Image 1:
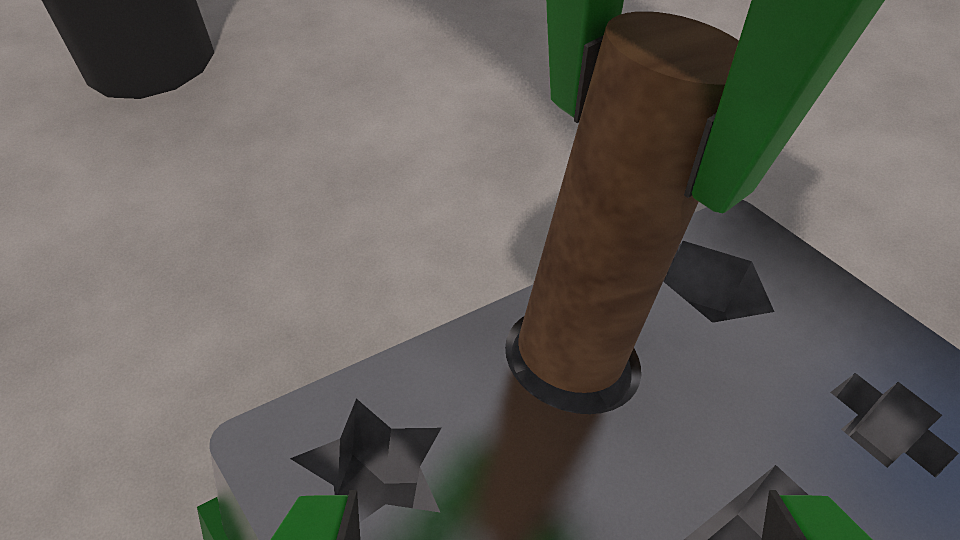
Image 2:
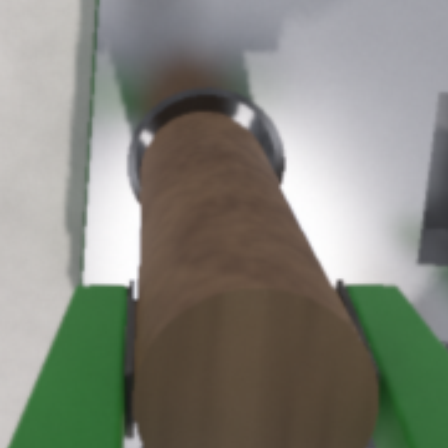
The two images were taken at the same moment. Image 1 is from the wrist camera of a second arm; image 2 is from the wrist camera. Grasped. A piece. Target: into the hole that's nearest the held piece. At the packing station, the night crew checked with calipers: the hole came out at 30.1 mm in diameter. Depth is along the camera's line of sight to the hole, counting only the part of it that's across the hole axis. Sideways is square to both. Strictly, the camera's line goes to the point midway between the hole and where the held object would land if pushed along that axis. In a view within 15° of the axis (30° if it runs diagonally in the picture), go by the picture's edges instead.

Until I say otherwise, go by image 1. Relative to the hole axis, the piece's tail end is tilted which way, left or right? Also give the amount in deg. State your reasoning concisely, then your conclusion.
Tip at [571, 349]
50 mm back along its center line: [632, 180]
If it were straight, that would be at [632, 180]
The difference has a component of 0.2 px right
At about 5.18 px/mm, that's 0.2 / 5.18 = 0.0 mm
Its tail end leans asin(0.0 / 50) = 0° that way
So: 0 degrees
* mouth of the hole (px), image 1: [573, 357]
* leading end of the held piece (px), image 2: [203, 173]
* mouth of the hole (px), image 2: [206, 165]
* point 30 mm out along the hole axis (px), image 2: [219, 218]
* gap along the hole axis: 2.8 mm
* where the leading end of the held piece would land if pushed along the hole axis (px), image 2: [202, 169]
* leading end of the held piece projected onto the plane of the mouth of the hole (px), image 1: [569, 356]

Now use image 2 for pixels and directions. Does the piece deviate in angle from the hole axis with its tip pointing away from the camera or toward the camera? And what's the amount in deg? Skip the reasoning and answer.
0 degrees
